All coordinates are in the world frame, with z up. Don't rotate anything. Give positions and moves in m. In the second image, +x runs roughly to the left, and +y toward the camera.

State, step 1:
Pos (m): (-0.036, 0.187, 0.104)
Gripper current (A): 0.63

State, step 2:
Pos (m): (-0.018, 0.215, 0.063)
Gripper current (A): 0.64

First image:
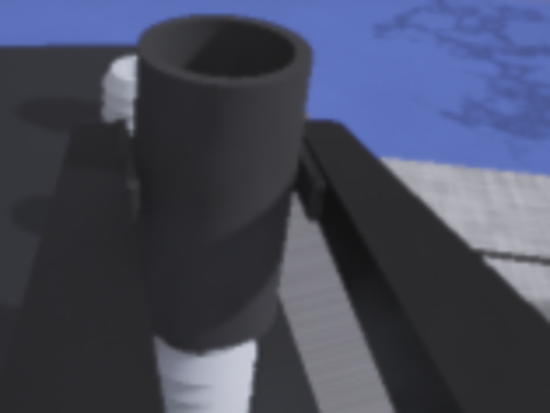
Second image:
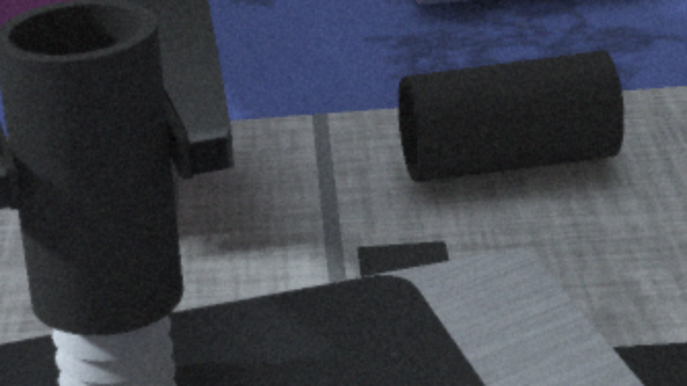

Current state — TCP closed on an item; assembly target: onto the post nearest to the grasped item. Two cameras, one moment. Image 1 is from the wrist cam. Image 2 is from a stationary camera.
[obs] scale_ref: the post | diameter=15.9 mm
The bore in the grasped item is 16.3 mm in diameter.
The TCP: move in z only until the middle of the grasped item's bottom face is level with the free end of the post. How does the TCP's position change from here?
(0.000, 0.000, -0.003)
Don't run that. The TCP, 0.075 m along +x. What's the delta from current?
(0.075, 0.000, 0.000)
